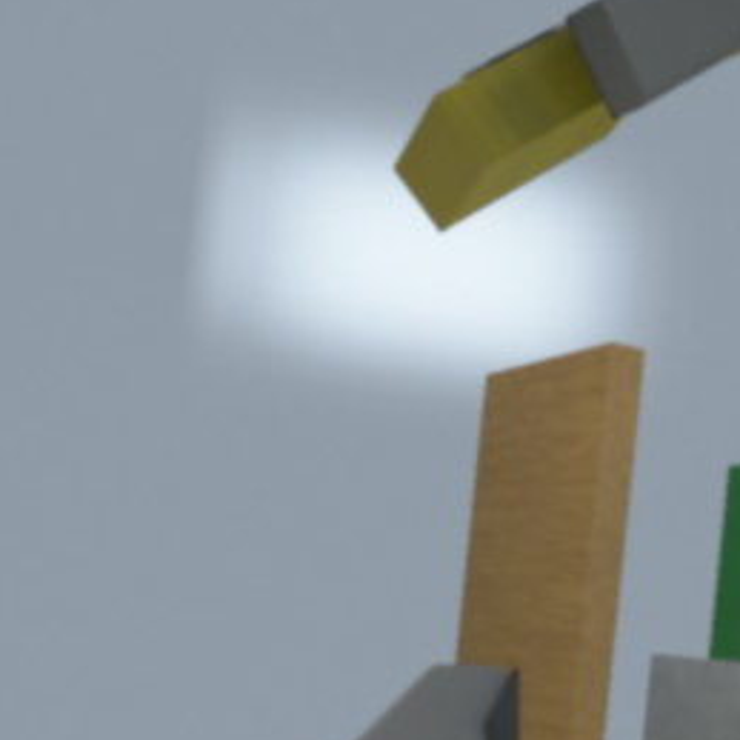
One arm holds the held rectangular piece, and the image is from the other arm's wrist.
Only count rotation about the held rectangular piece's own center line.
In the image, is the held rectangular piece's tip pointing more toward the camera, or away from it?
Toward
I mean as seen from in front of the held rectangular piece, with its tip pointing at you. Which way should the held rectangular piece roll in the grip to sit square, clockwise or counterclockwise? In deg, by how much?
Clockwise, 17°
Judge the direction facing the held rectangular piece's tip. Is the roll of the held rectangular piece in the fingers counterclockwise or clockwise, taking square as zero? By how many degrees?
Counterclockwise, 17°
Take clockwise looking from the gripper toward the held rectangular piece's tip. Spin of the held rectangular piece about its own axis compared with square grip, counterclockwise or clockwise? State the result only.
Clockwise
